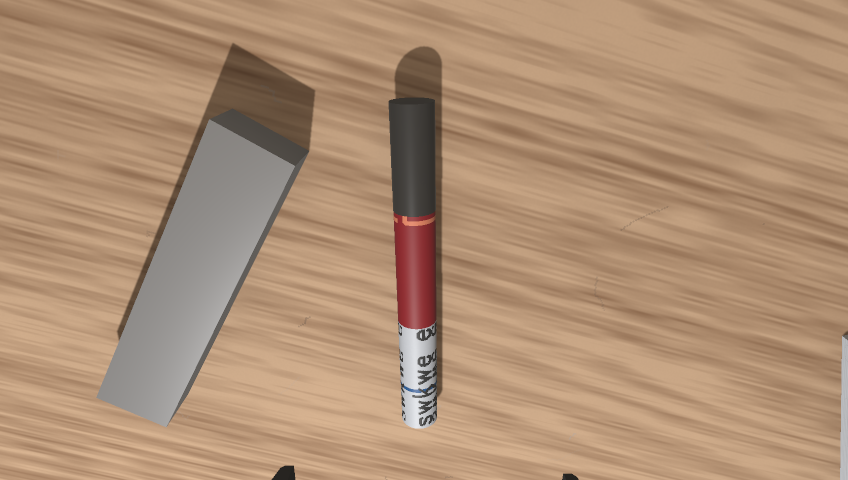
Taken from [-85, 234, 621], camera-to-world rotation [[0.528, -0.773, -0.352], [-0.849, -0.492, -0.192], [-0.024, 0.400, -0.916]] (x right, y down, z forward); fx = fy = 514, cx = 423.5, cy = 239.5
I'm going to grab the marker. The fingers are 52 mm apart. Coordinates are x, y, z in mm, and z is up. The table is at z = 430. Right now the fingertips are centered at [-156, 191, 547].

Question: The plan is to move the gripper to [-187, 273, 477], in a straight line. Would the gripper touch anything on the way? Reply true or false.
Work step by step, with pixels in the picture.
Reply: Path of the gripper's tip: [427, 477] to [154, 247]
Height above the table: 117 mm to 47 mm
Nothing is in the way.
Answer: false

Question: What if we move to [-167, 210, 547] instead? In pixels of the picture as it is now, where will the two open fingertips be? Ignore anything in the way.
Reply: [187, 469] and [453, 477]

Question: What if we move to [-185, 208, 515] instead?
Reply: [221, 415] and [416, 420]

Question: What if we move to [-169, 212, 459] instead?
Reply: [289, 268] and [436, 271]
